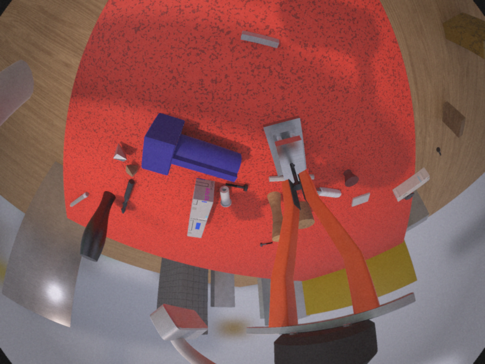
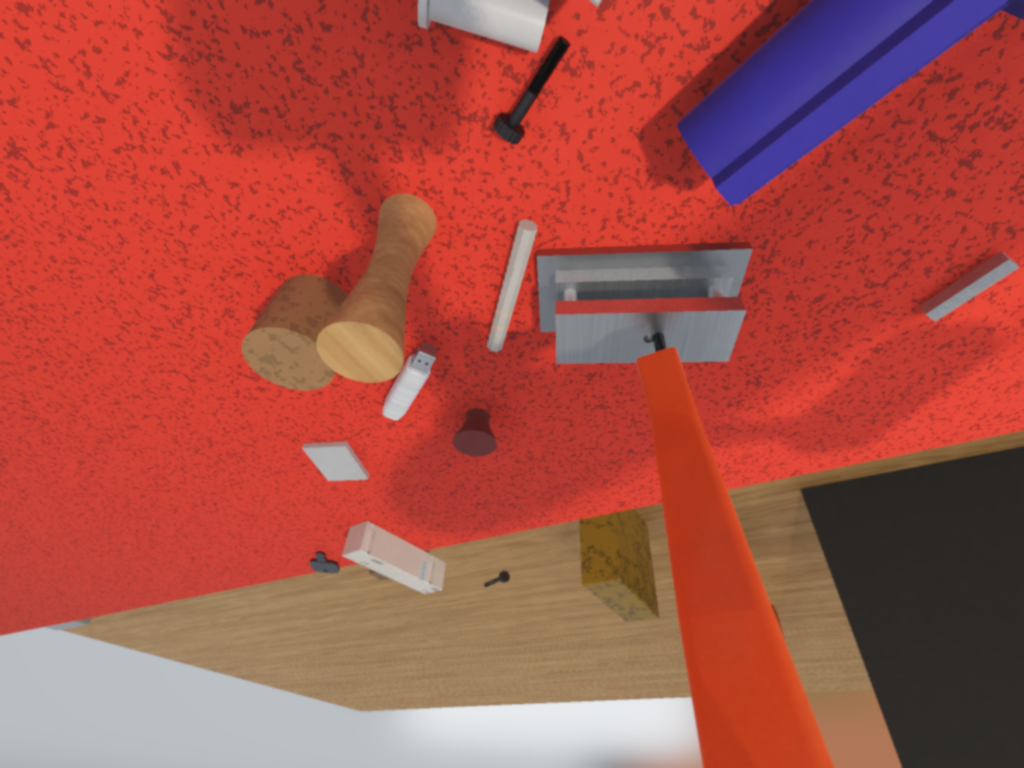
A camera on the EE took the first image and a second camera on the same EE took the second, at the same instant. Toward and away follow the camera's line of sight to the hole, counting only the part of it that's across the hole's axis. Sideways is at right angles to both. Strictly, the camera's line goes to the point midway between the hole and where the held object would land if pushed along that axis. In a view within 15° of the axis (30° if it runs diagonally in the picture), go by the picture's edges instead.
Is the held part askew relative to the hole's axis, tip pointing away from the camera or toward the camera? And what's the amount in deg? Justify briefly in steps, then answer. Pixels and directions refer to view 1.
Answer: If it were straight, the held part would be seen about 47° from end-on
It's seen about 48° from end-on
Its tail end leans 48 - 47 = 1° away from the camera, so its tip points toward the camera
Answer: Toward, 1 degree
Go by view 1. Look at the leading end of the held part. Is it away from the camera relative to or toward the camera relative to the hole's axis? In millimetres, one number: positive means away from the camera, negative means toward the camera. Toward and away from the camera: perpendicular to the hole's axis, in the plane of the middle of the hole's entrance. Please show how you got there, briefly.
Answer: View 1: tip at (291, 164), hole at (293, 165)
View 2: tip at (658, 336), hole at (649, 338)
Let g be the gap along the axis, d the offset away from view 1's camera, and s the offset to the right in view 1
s ≈ -1.2 mm
In view 1 it looks -1.9 mm out along the axis: 0.74 g + 0.68 d = -1.9
In view 2 it looks 3.2 mm across the axis (right is positive): -0.99 d - 0.16 s = 3.2
Solving: g = 0.2 mm, d = -3.0 mm
Answer: -3.0
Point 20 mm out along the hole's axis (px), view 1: (297, 180)
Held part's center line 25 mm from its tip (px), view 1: (297, 183)
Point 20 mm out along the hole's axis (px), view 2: (657, 379)
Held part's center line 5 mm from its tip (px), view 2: (660, 345)
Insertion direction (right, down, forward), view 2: [0.05, -0.75, 0.66]
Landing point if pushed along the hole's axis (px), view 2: (658, 335)
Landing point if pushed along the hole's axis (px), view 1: (291, 164)
